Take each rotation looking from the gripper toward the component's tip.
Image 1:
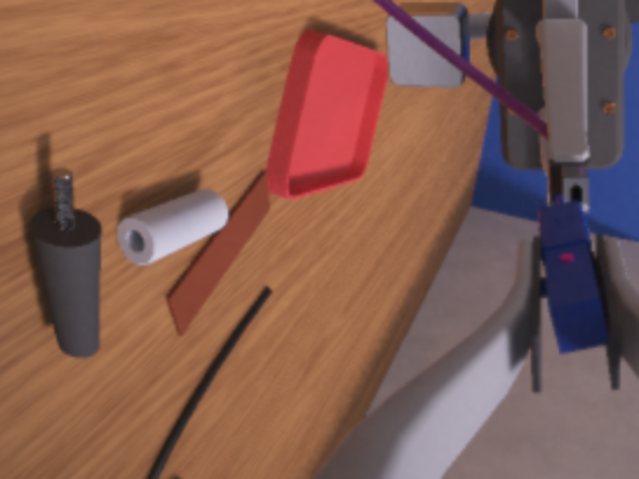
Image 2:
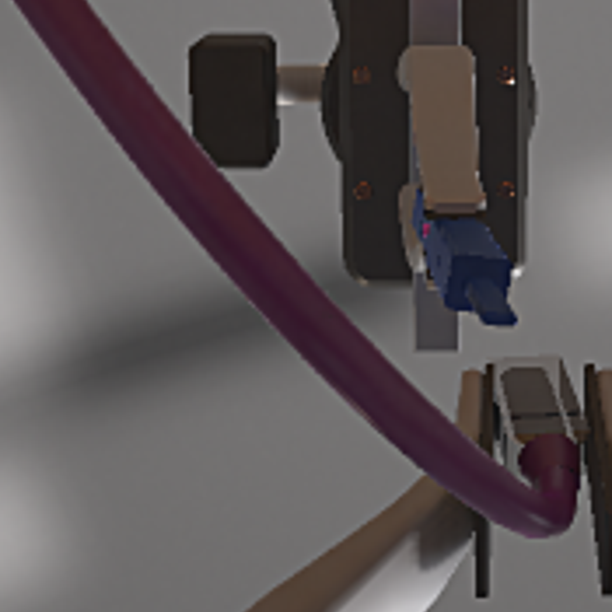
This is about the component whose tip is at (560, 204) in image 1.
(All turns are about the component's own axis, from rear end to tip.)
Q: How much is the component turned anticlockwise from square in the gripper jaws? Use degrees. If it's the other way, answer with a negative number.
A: 11

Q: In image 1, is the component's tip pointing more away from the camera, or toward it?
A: Away
